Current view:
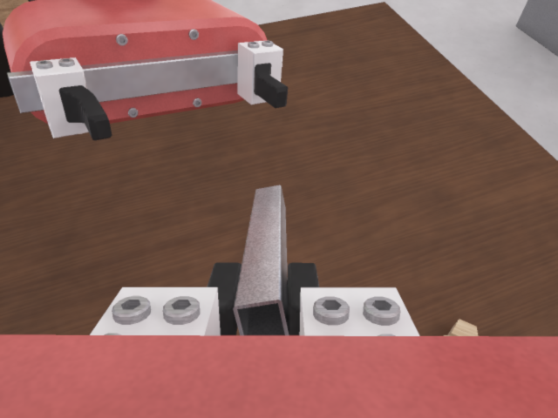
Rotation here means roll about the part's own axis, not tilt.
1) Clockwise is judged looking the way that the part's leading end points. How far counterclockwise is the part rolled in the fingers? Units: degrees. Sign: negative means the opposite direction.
11

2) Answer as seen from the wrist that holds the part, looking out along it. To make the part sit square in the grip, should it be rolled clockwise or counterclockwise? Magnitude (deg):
Clockwise, 11 degrees

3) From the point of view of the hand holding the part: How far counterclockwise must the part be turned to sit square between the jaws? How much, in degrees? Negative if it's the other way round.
-11

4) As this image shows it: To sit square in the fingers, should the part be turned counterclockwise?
No
